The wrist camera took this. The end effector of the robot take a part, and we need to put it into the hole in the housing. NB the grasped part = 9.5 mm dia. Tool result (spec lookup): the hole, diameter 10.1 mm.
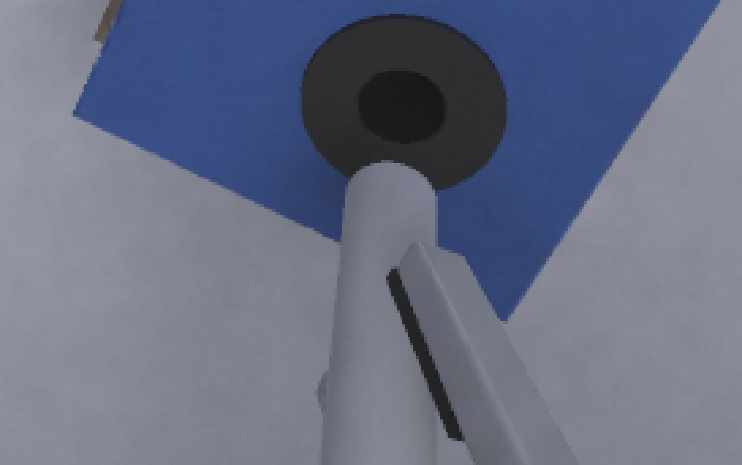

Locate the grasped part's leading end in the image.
(390, 199)

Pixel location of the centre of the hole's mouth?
(401, 108)

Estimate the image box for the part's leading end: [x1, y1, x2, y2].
[346, 162, 436, 236]

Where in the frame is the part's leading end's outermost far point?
(390, 236)

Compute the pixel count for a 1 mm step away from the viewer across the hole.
7.3

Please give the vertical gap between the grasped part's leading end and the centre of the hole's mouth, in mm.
20.9 mm

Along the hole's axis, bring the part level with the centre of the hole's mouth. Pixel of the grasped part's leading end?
(392, 111)

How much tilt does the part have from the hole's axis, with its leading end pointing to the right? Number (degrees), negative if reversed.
1

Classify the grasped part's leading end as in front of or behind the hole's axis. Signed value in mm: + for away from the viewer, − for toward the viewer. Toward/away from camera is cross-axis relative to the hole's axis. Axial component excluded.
0.5

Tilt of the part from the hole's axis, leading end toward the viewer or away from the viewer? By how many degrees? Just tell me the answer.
toward, 2 degrees

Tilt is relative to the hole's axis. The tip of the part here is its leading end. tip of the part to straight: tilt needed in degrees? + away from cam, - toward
+2°
